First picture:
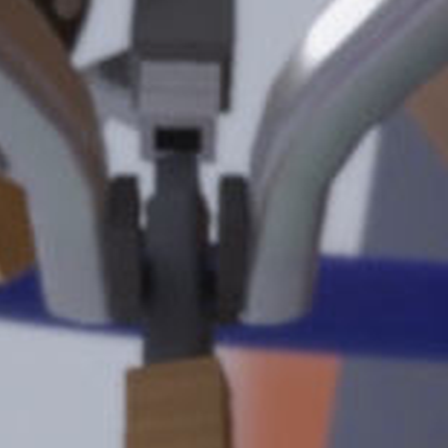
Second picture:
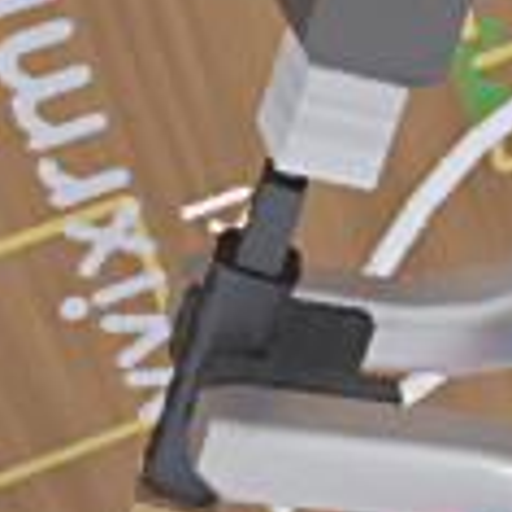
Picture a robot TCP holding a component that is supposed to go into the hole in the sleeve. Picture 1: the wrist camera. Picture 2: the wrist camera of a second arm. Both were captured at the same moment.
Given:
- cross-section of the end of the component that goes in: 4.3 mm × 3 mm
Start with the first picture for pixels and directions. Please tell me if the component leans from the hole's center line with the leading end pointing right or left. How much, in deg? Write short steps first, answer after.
Leading end at x=177, y=163
30 mm back along its center line: x=180, y=429
If it were straight, that would be at x=160, y=430
The difference has a component of 19.4 px right
At about 11.89 px/mm, that's 19.4 / 11.89 = 1.6 mm
Its rear end leans asin(1.6 / 30) = 3° that way, so its leading end points left
So: left, 3 degrees
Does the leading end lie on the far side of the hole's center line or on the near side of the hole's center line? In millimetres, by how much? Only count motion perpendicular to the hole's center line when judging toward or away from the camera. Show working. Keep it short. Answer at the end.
The first picture: leading end at x=177, y=163, hole at x=177, y=140
The second picture: leading end at x=286, y=176, hole at x=313, y=154
Let g be the gap along the axis, d the offset away from the first picture's camera, and s the offset to the right in the first picture
s ≈ 0.1 mm
In the first picture it looks 2.3 mm out along the axis: 0.71 g + 0.7 d = 2.3
In the second picture it looks -1.2 mm across the axis (right is positive): -0.93 d - 0.36 s = -1.2
Solving: g = 2.0 mm, d = 1.3 mm
So: far side, 1.3 mm
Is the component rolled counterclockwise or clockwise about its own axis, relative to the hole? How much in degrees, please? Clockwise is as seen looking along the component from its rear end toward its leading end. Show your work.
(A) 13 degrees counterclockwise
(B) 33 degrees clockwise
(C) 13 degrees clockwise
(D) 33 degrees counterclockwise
Across its leading end, its midline runs from x=156, y=167 to x=198, y=160
Matched to the hole, that would run from x=155, y=163 to x=198, y=163
So it's rolled about 13° counterclockwise
So: A
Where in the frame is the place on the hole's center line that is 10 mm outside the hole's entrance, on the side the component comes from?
x=173, y=217
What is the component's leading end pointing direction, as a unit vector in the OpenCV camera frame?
[-0.01, -0.85, 0.52]
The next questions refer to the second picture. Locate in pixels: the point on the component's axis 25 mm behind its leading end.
x=182, y=474
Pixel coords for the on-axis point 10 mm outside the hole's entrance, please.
x=269, y=284
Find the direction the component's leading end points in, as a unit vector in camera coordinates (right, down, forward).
[0.33, -0.88, -0.34]
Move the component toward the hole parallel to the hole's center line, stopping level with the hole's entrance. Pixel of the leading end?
x=295, y=150
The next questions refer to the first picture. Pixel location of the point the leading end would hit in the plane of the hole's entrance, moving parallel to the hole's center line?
x=178, y=149
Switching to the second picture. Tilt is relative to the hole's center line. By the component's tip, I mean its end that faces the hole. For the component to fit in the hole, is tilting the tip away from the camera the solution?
Yes
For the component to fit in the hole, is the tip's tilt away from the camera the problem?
No
